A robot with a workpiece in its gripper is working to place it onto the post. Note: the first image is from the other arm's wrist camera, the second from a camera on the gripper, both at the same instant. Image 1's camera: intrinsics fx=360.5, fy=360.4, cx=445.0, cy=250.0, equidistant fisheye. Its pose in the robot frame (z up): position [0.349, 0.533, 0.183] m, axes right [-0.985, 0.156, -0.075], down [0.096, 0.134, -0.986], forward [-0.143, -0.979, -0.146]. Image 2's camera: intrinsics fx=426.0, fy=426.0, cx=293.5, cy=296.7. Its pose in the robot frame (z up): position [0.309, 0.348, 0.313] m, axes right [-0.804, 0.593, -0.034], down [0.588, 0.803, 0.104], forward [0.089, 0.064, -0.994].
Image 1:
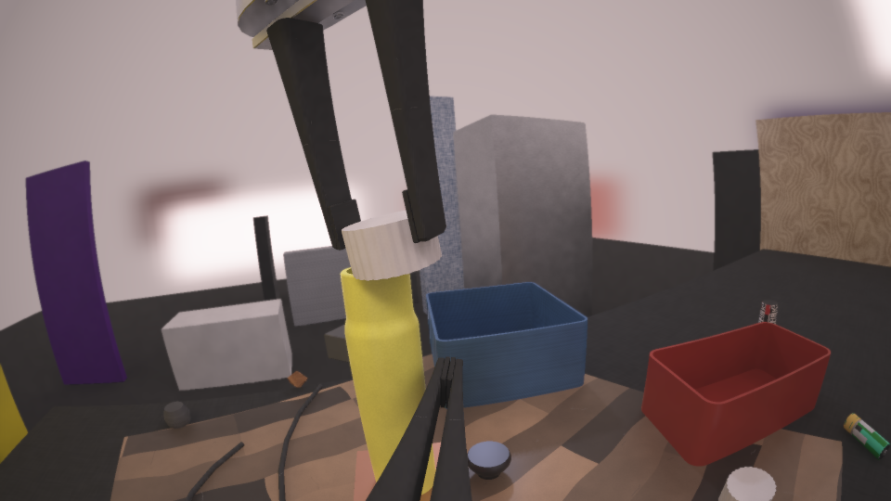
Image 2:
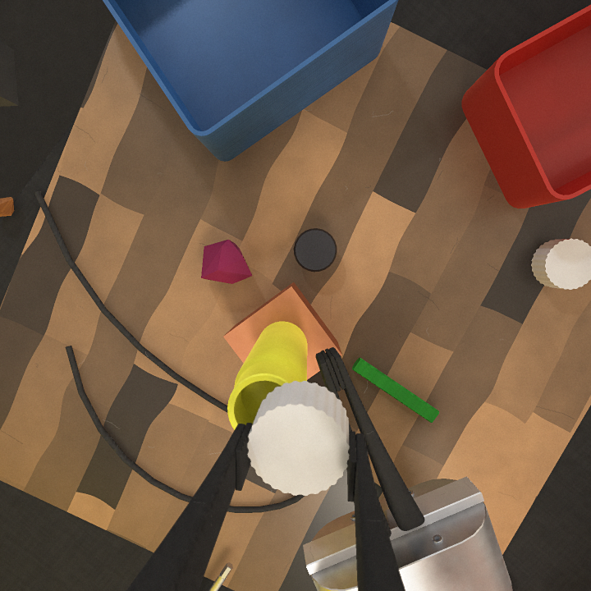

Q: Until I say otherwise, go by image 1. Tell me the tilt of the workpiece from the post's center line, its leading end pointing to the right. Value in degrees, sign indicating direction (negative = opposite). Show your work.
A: Leading end at [397, 264]
10 mm back along its center line: [391, 239]
If it were straight, that would be at [394, 238]
The difference has a component of 3.7 px to the left
At about 2.66 px/mm, that's 3.7 / 2.66 = 1.4 mm
Its back end leans asin(1.4 / 10) = 8° that way, so its leading end points to the right
Answer: 8

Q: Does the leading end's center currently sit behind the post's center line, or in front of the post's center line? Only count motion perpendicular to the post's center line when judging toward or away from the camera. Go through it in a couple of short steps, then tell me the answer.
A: Image 1: leading end at [397, 264], post at [374, 268]
Image 2: leading end at [302, 423], post at [264, 410]
Let g be the gap along the axis, d the offset away from image 1's camera, and s the offset to the right in image 1
s ≈ 9.2 mm
In image 1 it looks 0.6 mm out along the axis: 0.98 g + 0.18 d - 0.01 s = 0.6
In image 2 it looks 15.0 mm across the axis (right is positive): -0.8 d + 0.6 s = 15.0
Solving: g = 2.9 mm, d = -11.8 mm
Answer: In front

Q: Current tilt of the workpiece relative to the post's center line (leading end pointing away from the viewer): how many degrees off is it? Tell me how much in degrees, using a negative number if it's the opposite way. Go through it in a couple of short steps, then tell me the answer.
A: If it were straight, the workpiece would be seen about 80° from end-on
It's seen about 77° from end-on
Its back end leans 80 - 77 = 3° toward the viewer, so its leading end points away from the viewer
Answer: 3

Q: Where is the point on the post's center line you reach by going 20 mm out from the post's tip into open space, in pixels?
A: [369, 219]

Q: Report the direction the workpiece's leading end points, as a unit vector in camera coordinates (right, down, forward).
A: [0.20, 0.95, 0.22]

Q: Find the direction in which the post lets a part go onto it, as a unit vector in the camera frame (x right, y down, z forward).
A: [0.07, 0.99, 0.15]

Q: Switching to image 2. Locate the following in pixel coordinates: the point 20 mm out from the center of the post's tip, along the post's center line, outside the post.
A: [258, 432]

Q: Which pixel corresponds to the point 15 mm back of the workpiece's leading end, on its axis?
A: [298, 446]

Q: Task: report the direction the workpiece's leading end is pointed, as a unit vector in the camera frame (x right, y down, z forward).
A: [0.11, -0.23, 0.97]

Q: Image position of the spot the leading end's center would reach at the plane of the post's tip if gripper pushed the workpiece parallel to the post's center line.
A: [302, 420]

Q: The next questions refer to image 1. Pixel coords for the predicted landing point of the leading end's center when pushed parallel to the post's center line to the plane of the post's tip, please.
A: [398, 271]
